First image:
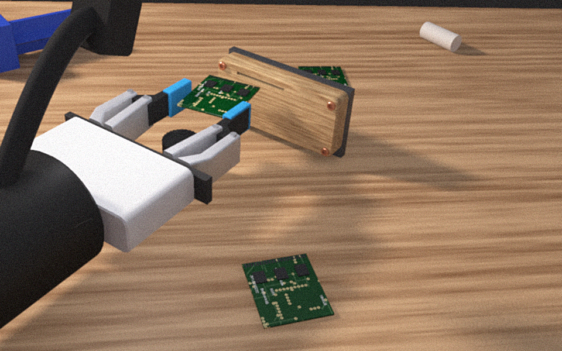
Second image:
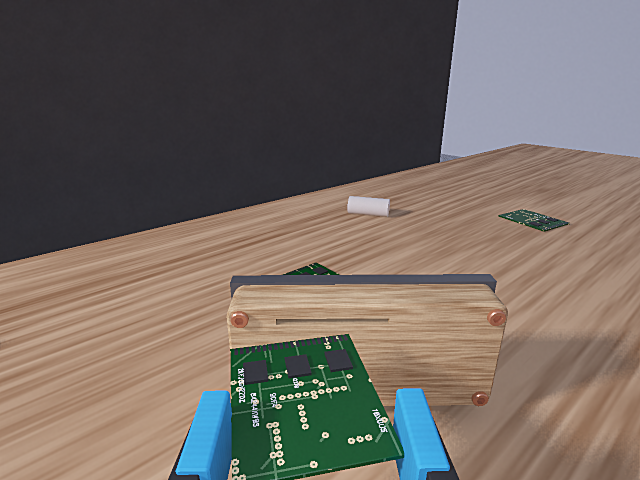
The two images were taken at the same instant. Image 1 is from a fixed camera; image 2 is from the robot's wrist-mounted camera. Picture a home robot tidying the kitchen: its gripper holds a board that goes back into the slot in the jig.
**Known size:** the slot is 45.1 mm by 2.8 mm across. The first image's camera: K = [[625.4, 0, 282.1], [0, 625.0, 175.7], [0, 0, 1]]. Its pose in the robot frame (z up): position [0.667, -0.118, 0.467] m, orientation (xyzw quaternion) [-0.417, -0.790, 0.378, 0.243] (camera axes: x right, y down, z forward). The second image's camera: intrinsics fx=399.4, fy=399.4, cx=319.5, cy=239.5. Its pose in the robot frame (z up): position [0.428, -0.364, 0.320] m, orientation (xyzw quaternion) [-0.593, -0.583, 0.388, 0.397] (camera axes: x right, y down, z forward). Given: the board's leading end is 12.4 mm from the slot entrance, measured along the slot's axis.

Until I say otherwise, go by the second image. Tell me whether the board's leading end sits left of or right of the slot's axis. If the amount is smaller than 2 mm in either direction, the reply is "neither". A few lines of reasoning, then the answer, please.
Leading end at [291, 342], slot at [332, 321]
Gap along the axis ≈ 12.4 mm
Pushed straight in, it lands at [292, 323]
Its miss has a component of 40.0 px left
Scale that way ≈ 2.52 px/mm
Offset = 40.0 / 2.52 = 15.9 mm
So: left
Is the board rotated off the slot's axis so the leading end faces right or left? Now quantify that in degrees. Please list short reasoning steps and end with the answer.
Leading end at [291, 342]
50 mm back along its center line: [319, 460]
If it were straight, that would be at [281, 465]
The difference has a component of 38.2 px right
At about 3.93 px/mm, that's 38.2 / 3.93 = 9.7 mm
Its rear end leans asin(9.7 / 50) = 11° that way, so its leading end points left
So: 11 degrees left
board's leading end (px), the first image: [234, 81]
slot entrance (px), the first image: [260, 81]
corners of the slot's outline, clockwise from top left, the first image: [237, 71], [284, 88], [283, 91], [236, 74]
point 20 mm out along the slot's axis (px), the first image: [245, 91]
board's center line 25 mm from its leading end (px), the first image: [220, 95]
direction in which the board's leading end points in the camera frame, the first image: [0.36, -0.53, 0.77]
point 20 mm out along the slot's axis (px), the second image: [335, 354]
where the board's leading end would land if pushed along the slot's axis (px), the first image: [243, 76]
